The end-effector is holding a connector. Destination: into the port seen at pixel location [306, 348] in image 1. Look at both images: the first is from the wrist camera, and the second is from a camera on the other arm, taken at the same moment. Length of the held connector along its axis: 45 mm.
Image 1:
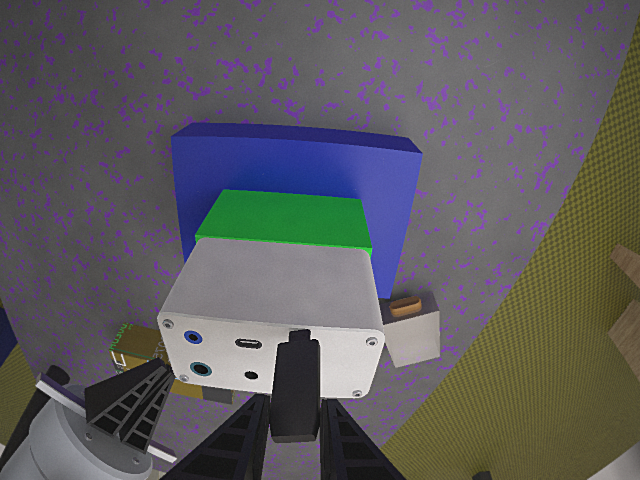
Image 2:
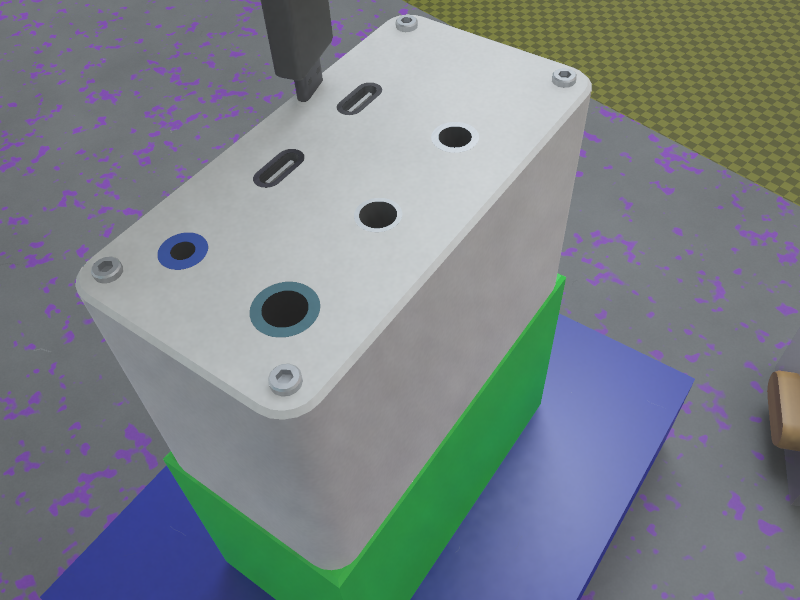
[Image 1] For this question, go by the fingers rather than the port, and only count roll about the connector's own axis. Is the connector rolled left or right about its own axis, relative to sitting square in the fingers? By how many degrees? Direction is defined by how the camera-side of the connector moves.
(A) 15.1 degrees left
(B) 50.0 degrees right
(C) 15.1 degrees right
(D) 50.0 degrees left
A
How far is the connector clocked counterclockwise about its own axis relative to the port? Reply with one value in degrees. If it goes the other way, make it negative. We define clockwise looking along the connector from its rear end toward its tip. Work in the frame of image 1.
15.1
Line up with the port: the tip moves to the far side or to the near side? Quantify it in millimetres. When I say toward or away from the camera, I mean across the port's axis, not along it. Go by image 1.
far side, 9.5 mm
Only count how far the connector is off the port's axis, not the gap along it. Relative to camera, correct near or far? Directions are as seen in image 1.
Far
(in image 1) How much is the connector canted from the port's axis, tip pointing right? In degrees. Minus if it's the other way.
-0.3
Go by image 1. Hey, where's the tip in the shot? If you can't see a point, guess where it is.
(299, 331)
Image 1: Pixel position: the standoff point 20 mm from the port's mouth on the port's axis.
(304, 389)
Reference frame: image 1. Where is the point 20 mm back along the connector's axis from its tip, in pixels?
(297, 373)
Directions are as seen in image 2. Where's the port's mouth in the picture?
(359, 98)
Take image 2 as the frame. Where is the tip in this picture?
(310, 90)
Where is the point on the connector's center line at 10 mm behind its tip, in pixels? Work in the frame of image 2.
(302, 42)
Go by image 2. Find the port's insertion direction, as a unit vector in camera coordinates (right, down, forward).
[0.04, 0.63, 0.78]
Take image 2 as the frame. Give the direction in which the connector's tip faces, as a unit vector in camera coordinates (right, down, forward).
[0.04, 0.63, 0.77]
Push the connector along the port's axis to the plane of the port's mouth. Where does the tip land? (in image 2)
(310, 90)
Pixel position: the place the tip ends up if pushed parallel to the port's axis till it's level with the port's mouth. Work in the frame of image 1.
(299, 331)
